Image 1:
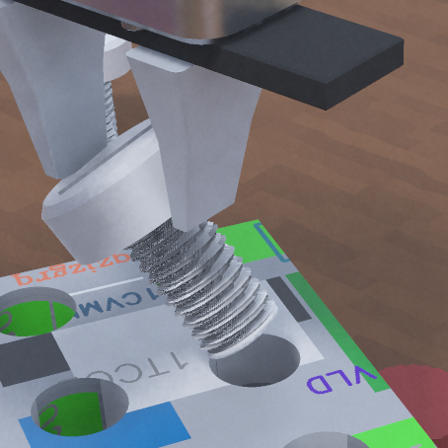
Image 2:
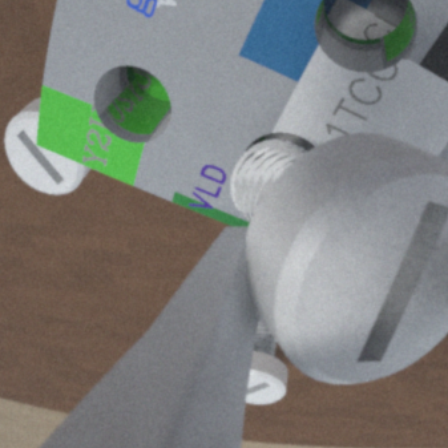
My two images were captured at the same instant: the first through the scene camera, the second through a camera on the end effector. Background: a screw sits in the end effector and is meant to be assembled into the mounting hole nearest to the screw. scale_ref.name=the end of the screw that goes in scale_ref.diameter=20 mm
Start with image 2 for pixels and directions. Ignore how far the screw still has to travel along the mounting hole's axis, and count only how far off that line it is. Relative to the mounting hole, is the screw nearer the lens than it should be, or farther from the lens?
Nearer
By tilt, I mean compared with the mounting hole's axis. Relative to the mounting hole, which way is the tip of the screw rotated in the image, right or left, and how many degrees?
Left, 27.0 degrees
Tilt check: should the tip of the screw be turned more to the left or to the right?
right
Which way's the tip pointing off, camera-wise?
Away from the camera.
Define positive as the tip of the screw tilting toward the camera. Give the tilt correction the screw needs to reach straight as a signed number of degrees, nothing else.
23.1
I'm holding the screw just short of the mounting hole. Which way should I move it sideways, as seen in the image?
Right.
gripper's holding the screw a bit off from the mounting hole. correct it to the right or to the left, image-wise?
to the right
